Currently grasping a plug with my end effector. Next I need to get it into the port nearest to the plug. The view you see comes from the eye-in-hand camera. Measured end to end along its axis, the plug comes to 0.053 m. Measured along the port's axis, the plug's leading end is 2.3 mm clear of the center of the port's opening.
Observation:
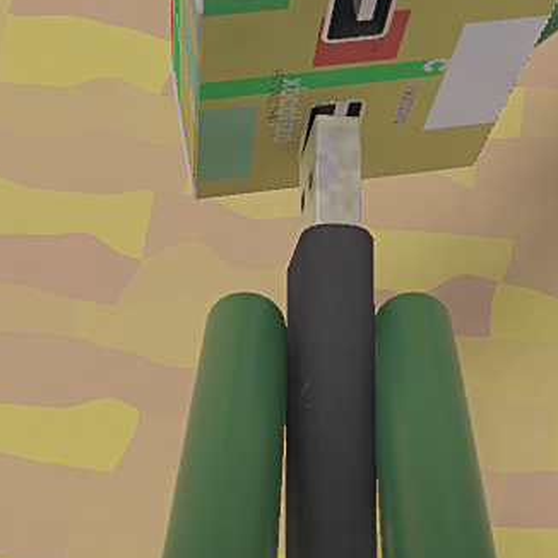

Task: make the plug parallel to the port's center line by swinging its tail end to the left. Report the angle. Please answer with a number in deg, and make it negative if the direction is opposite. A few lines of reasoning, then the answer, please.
Tip at (328, 141)
30 mm back along its center line: (329, 425)
If it were straight, that would be at (384, 421)
The difference has a component of 54.6 px to the left
At about 10.31 px/mm, that's 54.6 / 10.31 = 5.3 mm
Its tail end leans asin(5.3 / 30) = 10° that way, so its tip points to the right
So: -10
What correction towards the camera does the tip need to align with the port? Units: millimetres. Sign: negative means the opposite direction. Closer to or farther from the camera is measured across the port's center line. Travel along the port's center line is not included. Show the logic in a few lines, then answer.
Tip at (328, 141), port at (330, 131)
Gap along the axis ≈ 2.3 mm
Pushed straight in, it lands at (324, 121)
Its miss has a component of 11.5 px nearer to the camera
Scale that way ≈ 4.11 px/mm
Offset = 11.5 / 4.11 = 2.8 mm
So: -2.8
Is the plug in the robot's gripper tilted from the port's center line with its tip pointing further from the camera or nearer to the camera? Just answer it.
Further
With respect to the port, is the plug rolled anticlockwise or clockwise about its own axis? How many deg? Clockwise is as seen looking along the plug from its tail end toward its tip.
Clockwise, 3°
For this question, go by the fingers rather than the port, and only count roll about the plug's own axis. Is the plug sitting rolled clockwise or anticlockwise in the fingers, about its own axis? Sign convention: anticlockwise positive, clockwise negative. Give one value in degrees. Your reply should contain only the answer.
-9
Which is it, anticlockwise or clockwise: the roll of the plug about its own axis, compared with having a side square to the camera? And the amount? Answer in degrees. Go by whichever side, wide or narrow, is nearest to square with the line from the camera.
Clockwise, 9°
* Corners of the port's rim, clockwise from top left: (311, 106), (363, 100), (347, 155), (300, 160)
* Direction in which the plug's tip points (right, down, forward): [-0.01, -0.96, 0.27]
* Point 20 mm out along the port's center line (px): (366, 310)
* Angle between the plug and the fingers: 46°
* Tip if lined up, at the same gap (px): (334, 151)
